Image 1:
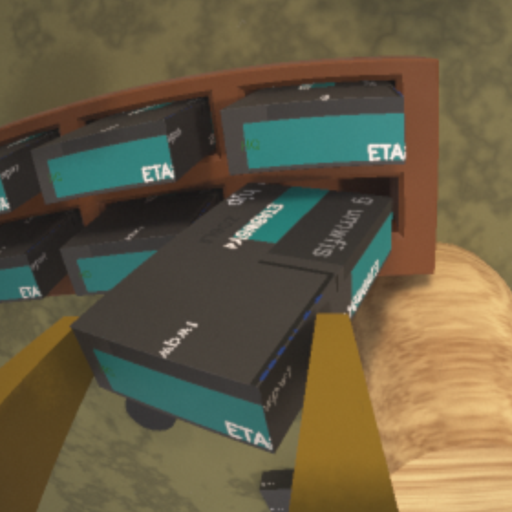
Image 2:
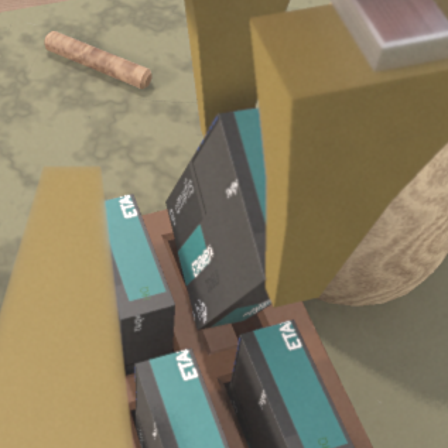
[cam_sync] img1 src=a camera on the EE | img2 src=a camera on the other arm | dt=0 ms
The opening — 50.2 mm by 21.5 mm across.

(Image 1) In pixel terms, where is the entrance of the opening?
x=328, y=209
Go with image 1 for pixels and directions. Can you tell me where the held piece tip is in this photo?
x=317, y=215
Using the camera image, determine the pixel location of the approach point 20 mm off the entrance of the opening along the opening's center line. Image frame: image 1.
x=325, y=231
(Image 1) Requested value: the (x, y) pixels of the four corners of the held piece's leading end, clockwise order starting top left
x=248, y=182, x=392, y=197, x=390, y=252, x=255, y=232
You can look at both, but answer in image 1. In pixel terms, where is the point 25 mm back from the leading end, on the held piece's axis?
x=280, y=254
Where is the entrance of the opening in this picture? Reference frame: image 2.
x=215, y=283
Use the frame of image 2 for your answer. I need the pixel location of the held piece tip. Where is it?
x=205, y=260
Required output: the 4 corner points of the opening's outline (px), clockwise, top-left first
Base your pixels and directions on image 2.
x=167, y=237, x=219, y=224, x=267, y=333, x=211, y=349
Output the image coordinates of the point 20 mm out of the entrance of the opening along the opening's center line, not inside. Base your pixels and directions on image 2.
x=219, y=254
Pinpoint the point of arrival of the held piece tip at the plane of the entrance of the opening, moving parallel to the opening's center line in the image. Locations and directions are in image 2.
x=201, y=292
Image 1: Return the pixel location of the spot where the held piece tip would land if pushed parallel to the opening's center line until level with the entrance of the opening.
x=321, y=193
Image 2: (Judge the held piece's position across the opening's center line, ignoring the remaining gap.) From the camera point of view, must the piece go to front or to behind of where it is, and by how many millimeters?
To behind, 4.4 mm
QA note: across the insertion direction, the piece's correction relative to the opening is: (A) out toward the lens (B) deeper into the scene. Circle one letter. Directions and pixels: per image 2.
B
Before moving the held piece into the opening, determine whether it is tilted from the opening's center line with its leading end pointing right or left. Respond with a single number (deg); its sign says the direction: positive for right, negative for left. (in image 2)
-12
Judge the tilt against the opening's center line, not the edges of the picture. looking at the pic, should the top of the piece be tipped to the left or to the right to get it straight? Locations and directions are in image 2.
left
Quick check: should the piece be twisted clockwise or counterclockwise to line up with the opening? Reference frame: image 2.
counterclockwise
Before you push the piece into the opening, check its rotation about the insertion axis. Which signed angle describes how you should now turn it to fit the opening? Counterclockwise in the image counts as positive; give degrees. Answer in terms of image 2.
+2°
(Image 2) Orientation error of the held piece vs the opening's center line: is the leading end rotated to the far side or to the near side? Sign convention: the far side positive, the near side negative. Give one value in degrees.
17
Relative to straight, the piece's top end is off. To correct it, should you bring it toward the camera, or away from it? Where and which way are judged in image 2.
away
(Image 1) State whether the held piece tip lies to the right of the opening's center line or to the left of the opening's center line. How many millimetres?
left, 3.2 mm
